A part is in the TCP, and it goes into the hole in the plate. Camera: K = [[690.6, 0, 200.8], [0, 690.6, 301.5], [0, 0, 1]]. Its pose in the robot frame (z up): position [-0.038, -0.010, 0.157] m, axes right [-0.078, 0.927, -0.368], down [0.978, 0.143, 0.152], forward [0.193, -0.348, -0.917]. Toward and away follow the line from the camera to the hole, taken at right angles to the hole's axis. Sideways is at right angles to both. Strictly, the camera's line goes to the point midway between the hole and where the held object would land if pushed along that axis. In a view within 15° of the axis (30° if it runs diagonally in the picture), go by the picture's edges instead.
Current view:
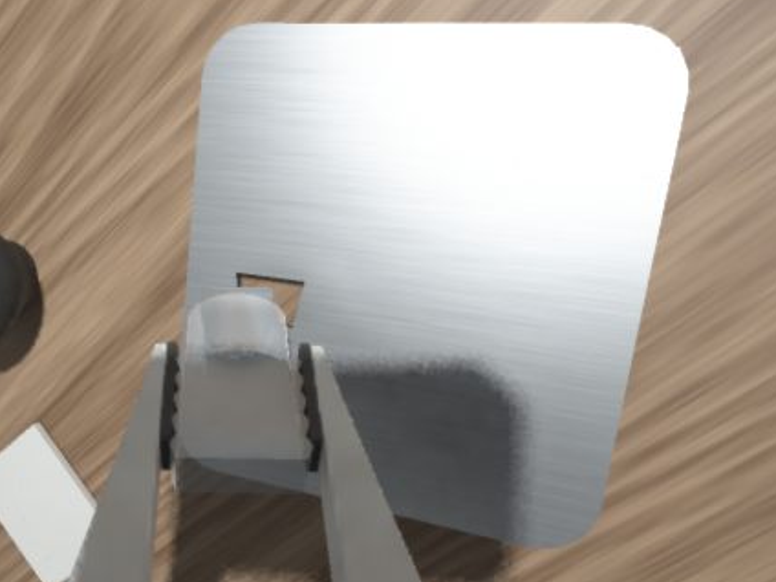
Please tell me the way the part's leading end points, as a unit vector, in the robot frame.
[-0.49, -0.34, -0.81]
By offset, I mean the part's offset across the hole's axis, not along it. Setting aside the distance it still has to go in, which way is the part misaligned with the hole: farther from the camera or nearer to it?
Farther
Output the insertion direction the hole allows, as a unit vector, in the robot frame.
[0.00, 0.00, -1.00]
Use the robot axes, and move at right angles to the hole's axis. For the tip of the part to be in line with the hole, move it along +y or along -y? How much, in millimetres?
+y, 2.7 mm
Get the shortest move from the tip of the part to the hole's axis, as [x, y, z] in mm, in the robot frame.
[1.1, 2.7, 0.0]
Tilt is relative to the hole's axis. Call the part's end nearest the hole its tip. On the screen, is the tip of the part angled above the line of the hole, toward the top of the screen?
Yes
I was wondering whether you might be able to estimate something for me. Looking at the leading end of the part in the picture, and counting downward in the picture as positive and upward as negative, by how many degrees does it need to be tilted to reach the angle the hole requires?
+36.2°
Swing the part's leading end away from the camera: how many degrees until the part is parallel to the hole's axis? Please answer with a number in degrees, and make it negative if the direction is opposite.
-0.6
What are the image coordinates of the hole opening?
(267, 300)
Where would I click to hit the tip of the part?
(236, 304)
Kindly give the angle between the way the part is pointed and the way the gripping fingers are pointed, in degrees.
0.0 deg
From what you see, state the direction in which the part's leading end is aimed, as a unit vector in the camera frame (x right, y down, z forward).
[0.02, -0.65, 0.76]
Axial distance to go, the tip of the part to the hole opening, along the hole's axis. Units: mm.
14.9 mm
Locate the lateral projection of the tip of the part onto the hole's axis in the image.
(247, 311)
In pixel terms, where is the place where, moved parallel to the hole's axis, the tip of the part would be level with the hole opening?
(256, 294)
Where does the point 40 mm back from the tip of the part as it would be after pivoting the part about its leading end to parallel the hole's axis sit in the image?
(154, 343)
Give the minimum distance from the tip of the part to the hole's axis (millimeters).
2.9 mm
